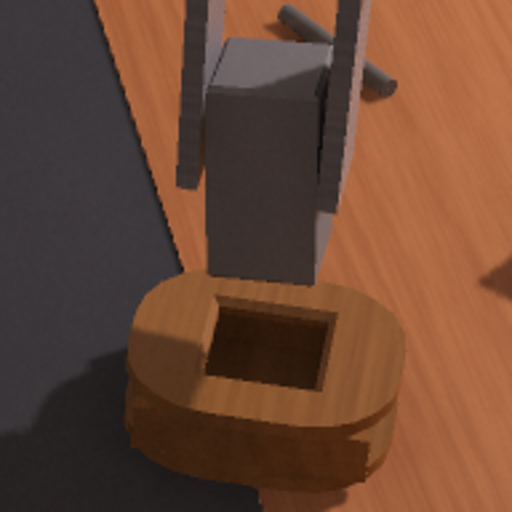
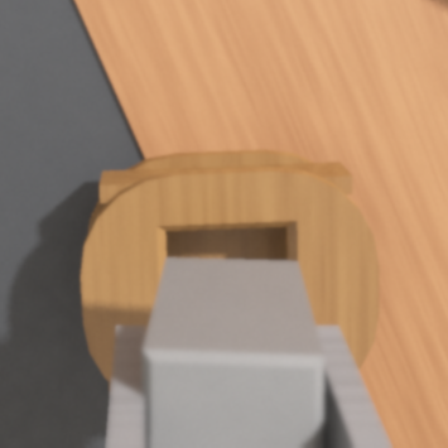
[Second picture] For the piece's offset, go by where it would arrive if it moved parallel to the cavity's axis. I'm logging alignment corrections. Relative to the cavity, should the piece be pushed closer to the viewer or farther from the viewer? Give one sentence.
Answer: It should be pushed farther from the viewer.
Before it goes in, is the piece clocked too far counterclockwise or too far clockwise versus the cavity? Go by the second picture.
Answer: clockwise
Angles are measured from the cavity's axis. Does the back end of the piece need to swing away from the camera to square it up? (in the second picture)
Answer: Yes
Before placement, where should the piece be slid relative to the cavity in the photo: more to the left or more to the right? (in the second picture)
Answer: It should be slid more to the right.
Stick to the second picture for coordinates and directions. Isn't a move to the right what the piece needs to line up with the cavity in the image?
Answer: Yes
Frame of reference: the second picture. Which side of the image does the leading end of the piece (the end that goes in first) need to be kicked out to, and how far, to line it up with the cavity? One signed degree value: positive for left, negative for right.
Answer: 4°
